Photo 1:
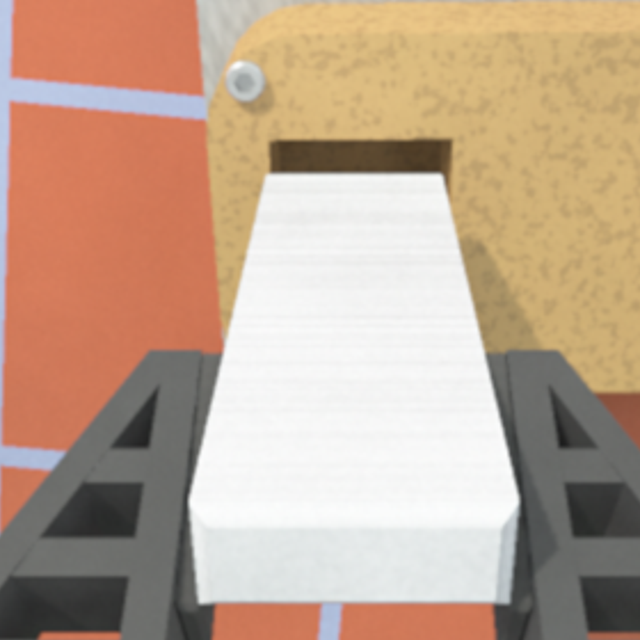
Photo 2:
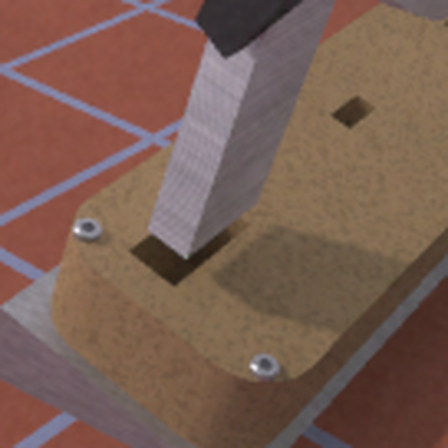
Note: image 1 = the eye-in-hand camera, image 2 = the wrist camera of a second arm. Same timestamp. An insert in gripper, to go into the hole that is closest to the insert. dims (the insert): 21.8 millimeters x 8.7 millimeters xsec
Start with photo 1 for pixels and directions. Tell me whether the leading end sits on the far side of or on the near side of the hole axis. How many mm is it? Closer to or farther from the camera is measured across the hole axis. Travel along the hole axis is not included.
1.3 mm to the far side
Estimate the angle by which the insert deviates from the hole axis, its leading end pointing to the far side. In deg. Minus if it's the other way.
1
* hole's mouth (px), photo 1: (360, 179)
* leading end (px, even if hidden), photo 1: (353, 205)
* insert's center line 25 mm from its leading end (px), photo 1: (353, 283)
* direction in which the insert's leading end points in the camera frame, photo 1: [0.00, -0.49, 0.87]
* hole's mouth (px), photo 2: (191, 238)
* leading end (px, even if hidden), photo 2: (202, 220)
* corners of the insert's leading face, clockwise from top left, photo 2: (155, 235), (220, 188), (246, 207), (183, 256)
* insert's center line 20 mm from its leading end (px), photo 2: (231, 137)
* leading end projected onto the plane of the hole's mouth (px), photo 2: (193, 244)
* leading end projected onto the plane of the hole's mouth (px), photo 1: (353, 189)
